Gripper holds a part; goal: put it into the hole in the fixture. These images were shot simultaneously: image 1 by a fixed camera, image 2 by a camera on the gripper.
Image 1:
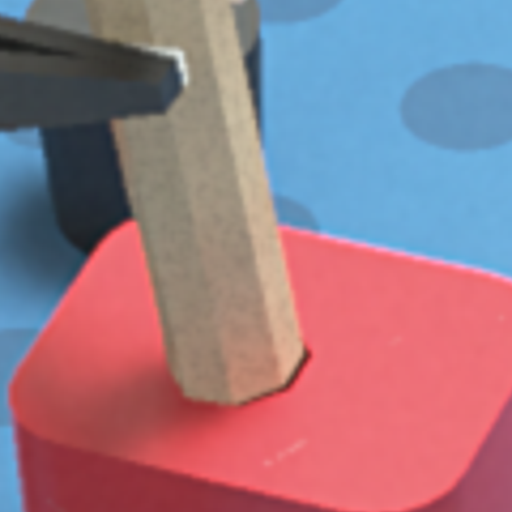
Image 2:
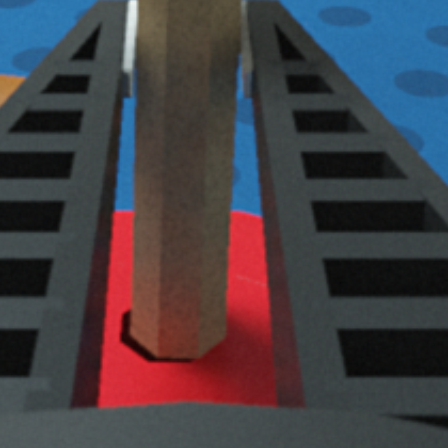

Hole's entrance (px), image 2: (170, 327)
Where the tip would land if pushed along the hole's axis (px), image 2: (178, 326)
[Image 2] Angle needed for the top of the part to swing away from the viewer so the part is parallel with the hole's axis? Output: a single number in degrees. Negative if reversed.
+5.3
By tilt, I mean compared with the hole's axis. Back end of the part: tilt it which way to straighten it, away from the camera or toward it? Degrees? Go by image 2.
Away from the camera, 5.3°
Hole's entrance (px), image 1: (240, 358)
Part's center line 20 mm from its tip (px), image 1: (204, 217)
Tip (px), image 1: (236, 359)
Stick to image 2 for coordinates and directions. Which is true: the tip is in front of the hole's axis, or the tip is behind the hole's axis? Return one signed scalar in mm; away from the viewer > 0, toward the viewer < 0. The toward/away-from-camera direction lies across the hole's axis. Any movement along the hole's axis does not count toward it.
+0.1
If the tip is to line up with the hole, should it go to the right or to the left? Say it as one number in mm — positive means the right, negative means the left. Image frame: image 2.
-1.2
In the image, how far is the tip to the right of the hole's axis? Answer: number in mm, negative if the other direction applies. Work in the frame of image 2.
+1.2
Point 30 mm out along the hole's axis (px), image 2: (169, 136)
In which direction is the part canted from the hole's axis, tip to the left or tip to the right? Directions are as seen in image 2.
Left
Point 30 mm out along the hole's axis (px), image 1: (220, 142)
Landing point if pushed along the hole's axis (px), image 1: (236, 365)
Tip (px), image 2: (178, 321)
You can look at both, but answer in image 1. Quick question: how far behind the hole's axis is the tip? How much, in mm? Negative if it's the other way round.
-1.1
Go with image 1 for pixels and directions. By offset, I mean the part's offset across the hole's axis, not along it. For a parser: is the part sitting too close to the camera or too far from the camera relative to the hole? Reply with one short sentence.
It is too close to the camera.
